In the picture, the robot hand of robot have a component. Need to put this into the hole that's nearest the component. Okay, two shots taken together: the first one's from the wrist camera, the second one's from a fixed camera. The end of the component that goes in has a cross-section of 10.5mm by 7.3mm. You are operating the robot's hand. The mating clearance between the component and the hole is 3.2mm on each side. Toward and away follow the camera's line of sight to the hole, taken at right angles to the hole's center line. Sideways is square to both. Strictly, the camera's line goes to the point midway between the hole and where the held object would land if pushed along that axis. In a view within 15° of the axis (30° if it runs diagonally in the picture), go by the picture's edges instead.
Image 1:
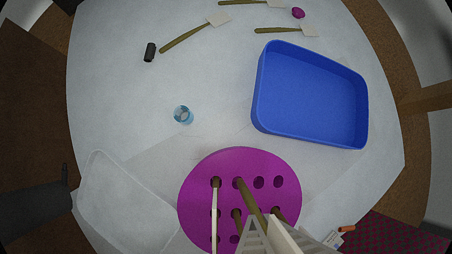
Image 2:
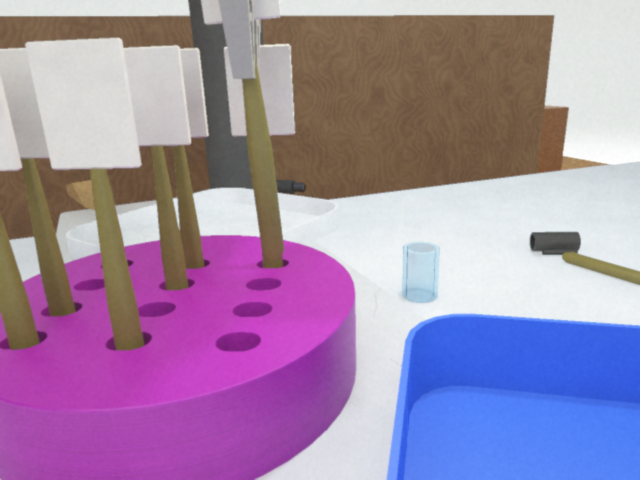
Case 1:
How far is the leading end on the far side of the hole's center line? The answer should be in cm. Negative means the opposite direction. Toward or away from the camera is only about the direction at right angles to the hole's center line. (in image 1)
-0.53
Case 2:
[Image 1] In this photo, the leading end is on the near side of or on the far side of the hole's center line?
Near side
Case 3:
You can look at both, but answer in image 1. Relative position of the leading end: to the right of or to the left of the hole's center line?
Right
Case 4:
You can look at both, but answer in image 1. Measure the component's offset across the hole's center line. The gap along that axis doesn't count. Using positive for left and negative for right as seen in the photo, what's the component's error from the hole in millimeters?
-2.7 mm
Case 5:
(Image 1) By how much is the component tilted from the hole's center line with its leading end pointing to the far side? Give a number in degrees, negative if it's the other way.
-3.2
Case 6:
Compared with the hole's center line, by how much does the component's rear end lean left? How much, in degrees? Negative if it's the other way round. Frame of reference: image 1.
0.0
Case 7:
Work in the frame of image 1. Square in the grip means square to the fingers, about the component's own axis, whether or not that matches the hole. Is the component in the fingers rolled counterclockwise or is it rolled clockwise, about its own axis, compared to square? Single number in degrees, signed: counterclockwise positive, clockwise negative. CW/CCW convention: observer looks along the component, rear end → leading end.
-0.1
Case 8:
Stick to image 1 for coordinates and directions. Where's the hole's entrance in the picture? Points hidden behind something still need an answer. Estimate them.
(237, 182)
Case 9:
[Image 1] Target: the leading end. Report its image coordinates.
(239, 181)
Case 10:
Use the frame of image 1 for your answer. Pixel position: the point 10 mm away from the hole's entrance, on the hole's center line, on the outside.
(238, 185)
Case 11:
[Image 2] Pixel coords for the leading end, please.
(274, 258)
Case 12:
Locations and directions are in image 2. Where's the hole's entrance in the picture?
(263, 284)
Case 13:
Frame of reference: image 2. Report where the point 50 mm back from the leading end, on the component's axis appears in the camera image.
(260, 150)
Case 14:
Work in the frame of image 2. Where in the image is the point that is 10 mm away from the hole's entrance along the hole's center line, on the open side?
(262, 264)
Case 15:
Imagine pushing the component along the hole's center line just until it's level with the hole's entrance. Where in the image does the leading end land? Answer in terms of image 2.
(276, 284)
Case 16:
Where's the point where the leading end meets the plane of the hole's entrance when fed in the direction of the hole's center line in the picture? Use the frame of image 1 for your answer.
(237, 178)
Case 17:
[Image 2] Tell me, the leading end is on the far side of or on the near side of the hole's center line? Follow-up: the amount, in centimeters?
Near side, 0.12 cm
